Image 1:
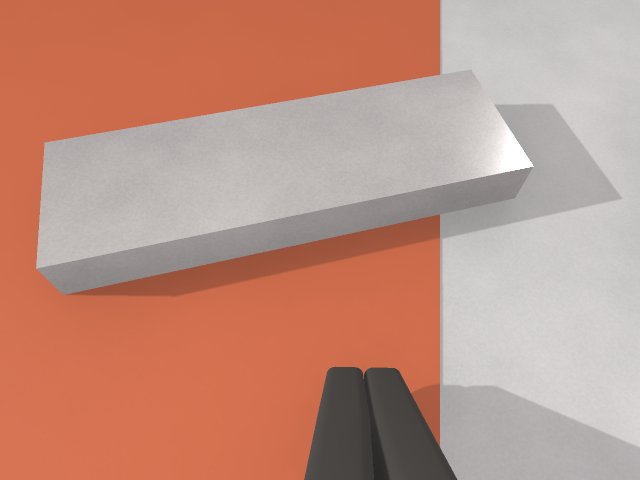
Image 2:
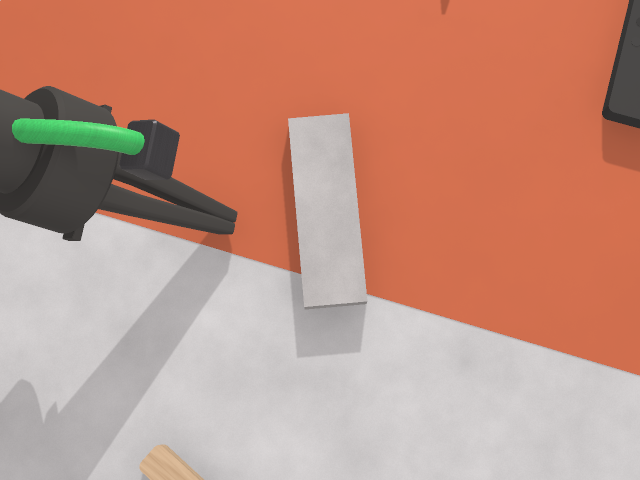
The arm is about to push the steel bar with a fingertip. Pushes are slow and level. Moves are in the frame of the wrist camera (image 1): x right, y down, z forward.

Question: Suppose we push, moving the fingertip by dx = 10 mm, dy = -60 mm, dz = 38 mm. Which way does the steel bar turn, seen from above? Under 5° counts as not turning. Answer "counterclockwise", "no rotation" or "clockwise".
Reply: counterclockwise
